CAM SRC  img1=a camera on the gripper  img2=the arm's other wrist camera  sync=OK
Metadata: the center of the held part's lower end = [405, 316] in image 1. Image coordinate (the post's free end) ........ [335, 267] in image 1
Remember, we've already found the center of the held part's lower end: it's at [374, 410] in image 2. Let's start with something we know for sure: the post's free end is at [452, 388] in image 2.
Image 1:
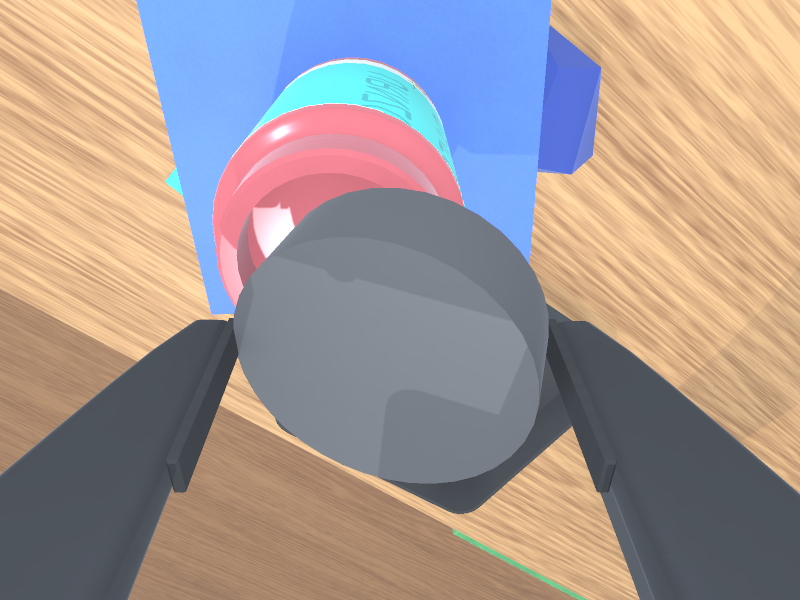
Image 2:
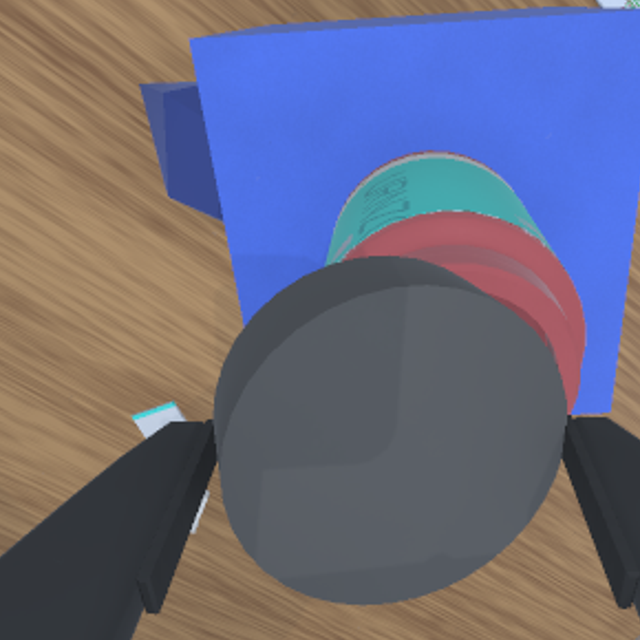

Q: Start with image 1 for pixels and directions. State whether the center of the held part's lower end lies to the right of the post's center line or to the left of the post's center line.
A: right
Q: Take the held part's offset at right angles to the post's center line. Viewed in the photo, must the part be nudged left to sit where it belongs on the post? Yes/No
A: Yes
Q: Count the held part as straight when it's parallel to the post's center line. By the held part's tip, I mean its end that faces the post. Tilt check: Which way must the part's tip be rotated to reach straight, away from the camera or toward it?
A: The tip must be rotated 7° away from the camera.
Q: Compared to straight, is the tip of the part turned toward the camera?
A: Yes
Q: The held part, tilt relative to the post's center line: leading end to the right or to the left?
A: right
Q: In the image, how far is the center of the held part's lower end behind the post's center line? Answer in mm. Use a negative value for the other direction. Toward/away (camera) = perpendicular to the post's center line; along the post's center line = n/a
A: 2
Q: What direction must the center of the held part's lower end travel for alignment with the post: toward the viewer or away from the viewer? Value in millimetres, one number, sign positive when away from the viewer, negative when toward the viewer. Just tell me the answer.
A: -2
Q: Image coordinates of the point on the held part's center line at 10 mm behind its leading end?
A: [388, 352]
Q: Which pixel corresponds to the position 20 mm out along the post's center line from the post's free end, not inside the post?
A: [324, 325]
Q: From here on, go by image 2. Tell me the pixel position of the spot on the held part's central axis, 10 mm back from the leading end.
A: [393, 441]
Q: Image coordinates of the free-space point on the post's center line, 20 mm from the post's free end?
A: [463, 457]
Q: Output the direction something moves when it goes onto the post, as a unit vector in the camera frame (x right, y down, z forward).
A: [-0.01, -0.51, 0.86]
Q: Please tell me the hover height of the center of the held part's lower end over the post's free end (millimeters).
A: 12
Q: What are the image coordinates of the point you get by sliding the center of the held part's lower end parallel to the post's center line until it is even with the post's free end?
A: [376, 373]
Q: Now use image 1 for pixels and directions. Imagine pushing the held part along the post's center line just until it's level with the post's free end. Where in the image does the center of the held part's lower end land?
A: [404, 282]
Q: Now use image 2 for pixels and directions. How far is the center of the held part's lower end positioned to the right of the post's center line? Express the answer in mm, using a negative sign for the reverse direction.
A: -13
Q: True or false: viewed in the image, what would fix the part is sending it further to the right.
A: True
